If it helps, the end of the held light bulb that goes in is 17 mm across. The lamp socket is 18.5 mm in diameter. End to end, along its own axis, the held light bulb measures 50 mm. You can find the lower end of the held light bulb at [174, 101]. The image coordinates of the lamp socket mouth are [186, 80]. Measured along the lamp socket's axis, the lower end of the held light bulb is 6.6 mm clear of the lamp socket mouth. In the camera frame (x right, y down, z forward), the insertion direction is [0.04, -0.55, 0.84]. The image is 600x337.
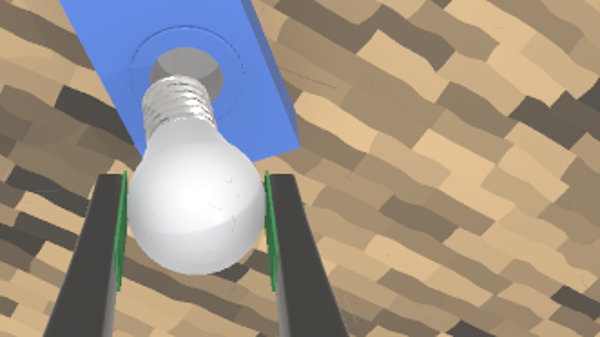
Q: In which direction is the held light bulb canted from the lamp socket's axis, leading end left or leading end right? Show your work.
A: Leading end at [174, 101]
50 mm back along its center line: [206, 256]
If it were straight, that would be at [160, 232]
The difference has a component of 49.5 px right
At about 5.11 px/mm, that's 49.5 / 5.11 = 9.7 mm
Its rear end leans asin(9.7 / 50) = 11° that way, so its leading end points left
Answer: Left
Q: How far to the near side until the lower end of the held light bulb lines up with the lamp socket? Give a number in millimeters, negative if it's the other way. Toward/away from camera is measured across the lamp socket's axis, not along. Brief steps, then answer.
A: Leading end at [174, 101], lamp socket at [186, 80]
Gap along the axis ≈ 6.6 mm
Pushed straight in, it lands at [176, 88]
Its miss has a component of 9.0 px to the far side
Scale that way ≈ 3.47 px/mm
Offset = 9.0 / 3.47 = 2.6 mm
Answer: 2.6
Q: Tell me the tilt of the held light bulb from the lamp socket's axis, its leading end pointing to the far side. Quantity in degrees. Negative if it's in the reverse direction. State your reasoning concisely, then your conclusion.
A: Leading end at [174, 101]
50 mm back along its center line: [206, 256]
If it were straight, that would be at [160, 232]
The difference has a component of 23.5 px to the far side
At about 3.86 px/mm, that's 23.5 / 3.86 = 6.1 mm
Its rear end leans asin(6.1 / 50) = 7° that way, so its leading end points to the near side
Answer: -7
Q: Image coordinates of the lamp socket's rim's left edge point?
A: [149, 76]
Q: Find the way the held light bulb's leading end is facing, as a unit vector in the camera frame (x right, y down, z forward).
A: [-0.15, -0.66, 0.74]
